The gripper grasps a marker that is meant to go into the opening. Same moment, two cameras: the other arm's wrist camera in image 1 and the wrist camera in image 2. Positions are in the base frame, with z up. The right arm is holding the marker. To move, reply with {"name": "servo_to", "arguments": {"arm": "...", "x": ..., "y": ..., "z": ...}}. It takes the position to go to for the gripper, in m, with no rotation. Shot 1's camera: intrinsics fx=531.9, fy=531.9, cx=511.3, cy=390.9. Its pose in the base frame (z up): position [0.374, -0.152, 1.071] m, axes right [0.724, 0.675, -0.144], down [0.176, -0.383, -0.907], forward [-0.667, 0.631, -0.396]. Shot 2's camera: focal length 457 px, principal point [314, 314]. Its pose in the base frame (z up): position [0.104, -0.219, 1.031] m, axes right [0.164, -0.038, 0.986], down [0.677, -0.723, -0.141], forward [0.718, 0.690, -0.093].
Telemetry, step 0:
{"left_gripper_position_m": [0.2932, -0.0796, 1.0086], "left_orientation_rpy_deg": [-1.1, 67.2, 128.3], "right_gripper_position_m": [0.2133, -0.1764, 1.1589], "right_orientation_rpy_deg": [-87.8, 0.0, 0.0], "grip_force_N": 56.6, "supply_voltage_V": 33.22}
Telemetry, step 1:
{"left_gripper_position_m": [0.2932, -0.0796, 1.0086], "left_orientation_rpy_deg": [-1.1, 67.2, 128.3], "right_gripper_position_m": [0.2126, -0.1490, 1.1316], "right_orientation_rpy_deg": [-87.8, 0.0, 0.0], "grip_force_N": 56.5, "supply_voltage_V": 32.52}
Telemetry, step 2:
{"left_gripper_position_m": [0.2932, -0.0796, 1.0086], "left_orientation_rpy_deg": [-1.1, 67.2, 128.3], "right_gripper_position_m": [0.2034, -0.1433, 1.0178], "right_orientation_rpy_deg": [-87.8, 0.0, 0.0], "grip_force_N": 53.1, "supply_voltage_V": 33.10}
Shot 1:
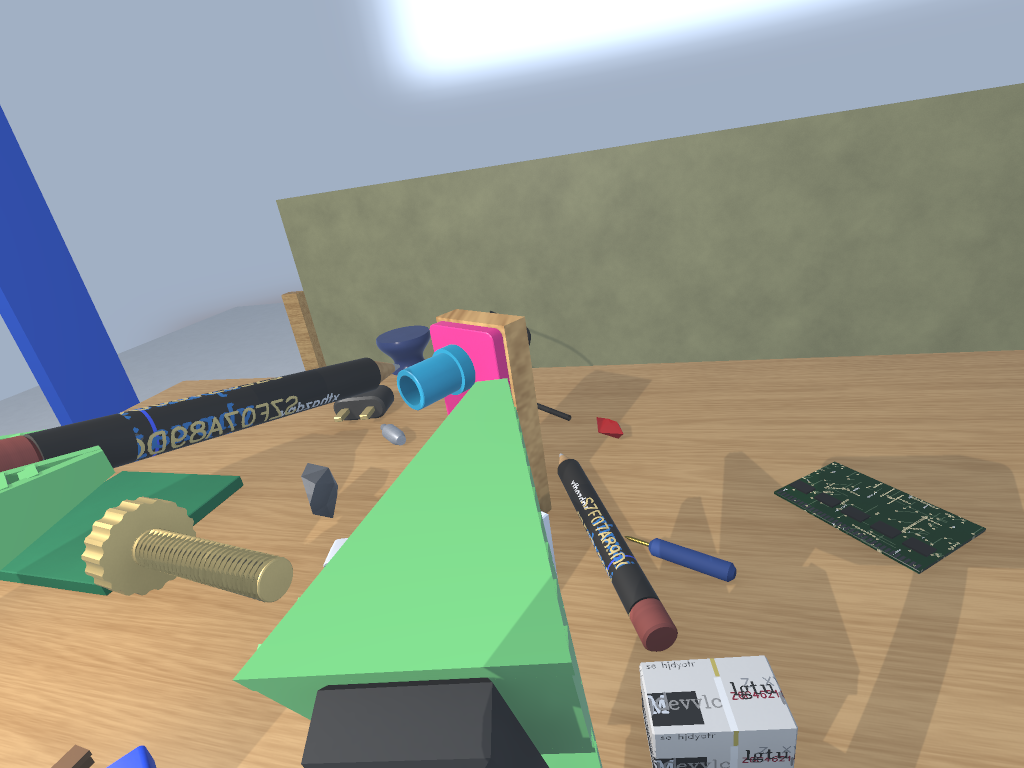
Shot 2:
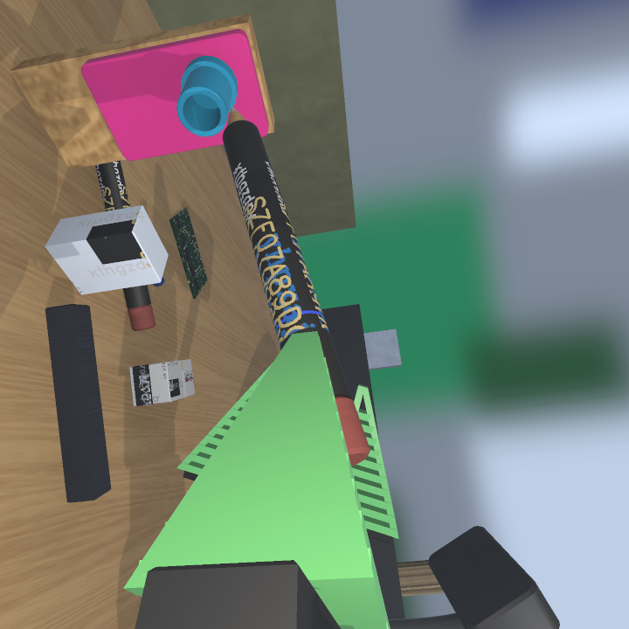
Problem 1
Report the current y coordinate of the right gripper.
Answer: -0.1433

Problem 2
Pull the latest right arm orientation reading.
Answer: [-87.8, 0.0, 0.0]

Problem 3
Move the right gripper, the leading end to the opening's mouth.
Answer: {"name": "servo_to", "arguments": {"arm": "right", "x": 0.2037, "y": -0.1409, "z": 1.0047}}

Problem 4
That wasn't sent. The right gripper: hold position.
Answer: {"name": "servo_to", "arguments": {"arm": "right", "x": 0.2034, "y": -0.1433, "z": 1.0178}}
